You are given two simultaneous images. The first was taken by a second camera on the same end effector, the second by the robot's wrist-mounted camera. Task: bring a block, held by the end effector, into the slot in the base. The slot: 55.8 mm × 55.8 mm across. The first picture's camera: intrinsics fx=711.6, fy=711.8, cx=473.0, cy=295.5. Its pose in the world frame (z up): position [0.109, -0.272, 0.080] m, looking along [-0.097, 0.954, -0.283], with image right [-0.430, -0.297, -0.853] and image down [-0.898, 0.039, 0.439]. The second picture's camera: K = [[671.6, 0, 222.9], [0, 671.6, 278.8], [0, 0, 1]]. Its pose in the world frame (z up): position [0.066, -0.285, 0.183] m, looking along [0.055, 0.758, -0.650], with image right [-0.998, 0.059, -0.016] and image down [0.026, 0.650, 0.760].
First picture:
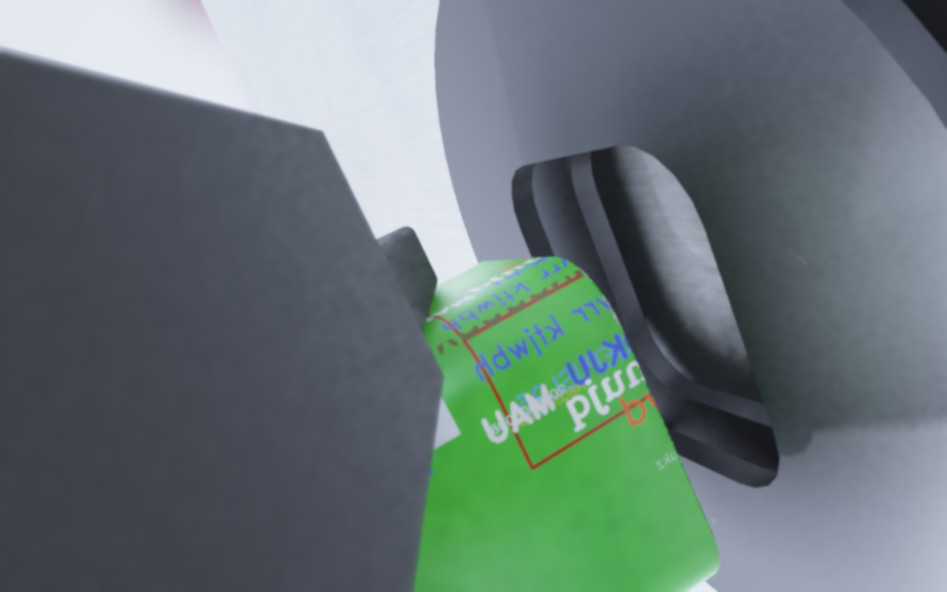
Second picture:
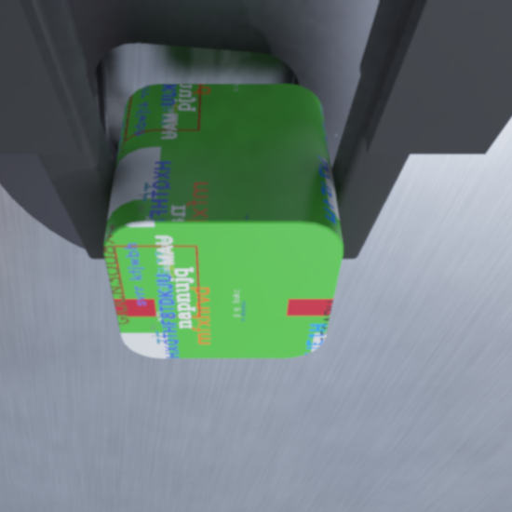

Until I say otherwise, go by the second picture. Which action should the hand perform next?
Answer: Turn the block 4.4° clockwise, as seen from its rear end. Move the block 8 mm left and 3 mm to the far side. Then guide it straight in.
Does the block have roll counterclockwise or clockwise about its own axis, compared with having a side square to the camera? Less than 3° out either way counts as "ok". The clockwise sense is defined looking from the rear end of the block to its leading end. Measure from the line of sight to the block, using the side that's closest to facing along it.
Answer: ok
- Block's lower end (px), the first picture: (580, 399)
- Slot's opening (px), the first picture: (623, 313)
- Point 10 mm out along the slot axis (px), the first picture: (574, 340)
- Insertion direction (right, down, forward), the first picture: [0.85, -0.44, 0.28]
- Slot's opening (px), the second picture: (195, 136)
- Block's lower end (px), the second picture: (223, 162)
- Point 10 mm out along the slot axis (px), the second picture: (193, 158)
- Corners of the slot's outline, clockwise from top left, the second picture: (90, 39), (307, 56), (277, 212), (103, 200)
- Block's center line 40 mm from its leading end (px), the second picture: (223, 275)
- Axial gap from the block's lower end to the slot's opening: 14 mm
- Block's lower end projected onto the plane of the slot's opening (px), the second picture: (224, 130)
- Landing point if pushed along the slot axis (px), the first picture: (649, 359)
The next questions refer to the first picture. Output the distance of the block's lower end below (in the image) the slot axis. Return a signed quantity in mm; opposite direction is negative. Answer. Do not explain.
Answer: 9
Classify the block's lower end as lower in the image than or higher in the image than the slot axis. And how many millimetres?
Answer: Lower, 9 mm
